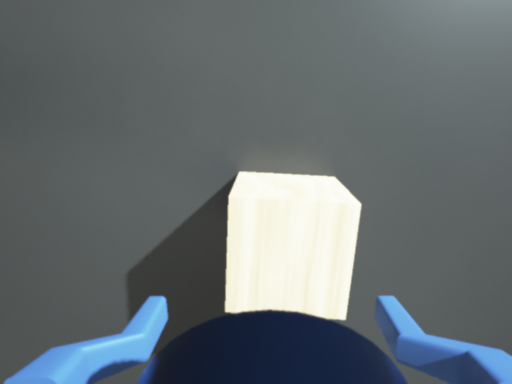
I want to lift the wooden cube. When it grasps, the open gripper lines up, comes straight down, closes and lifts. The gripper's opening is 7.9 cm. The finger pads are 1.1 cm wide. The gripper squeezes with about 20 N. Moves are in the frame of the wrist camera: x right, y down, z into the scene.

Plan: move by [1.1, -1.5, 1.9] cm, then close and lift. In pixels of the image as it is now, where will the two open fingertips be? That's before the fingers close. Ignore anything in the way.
[202, 260] and [383, 258]

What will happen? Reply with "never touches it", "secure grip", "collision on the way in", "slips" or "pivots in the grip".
never touches it
